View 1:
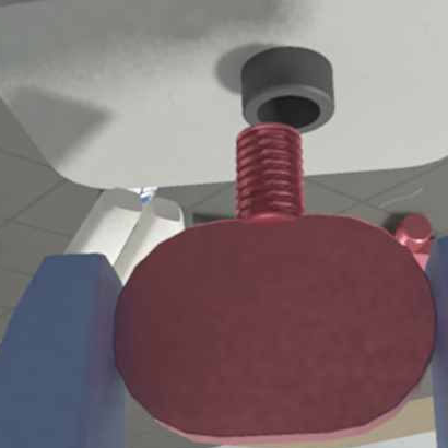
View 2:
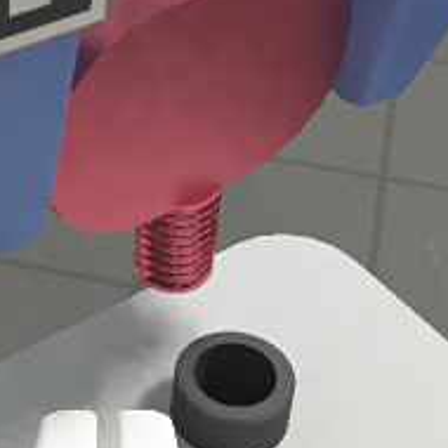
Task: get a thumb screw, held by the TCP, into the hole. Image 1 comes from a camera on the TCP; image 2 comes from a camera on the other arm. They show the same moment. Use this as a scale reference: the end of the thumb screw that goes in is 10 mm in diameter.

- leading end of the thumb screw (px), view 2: (172, 266)
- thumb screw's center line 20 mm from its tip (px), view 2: (184, 144)
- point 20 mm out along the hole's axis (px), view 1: (293, 226)
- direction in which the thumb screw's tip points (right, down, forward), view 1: [-0.02, -0.94, 0.34]
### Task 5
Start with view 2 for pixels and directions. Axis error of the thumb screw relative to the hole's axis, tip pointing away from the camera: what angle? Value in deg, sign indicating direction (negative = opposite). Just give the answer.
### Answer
0
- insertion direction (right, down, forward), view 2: [-0.05, 0.76, 0.64]
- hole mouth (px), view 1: (288, 113)
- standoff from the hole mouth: 10.8 mm
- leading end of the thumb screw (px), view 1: (268, 138)
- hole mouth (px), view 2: (235, 374)
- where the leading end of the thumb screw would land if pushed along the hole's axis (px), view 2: (166, 326)
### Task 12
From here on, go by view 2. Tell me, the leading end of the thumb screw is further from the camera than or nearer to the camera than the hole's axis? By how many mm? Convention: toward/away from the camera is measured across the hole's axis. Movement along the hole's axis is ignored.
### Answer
further, 6.3 mm
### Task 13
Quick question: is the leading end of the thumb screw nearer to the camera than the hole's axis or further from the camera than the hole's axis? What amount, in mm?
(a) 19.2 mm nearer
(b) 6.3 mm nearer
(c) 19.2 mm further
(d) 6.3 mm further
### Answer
d
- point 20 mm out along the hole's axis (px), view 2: (252, 260)
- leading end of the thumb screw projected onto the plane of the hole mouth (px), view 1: (266, 75)
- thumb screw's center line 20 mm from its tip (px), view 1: (272, 267)
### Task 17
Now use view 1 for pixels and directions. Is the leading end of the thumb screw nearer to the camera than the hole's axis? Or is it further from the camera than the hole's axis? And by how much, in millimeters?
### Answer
nearer, 10.8 mm
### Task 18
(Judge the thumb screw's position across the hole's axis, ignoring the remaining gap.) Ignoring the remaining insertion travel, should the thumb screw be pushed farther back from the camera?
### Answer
Yes.
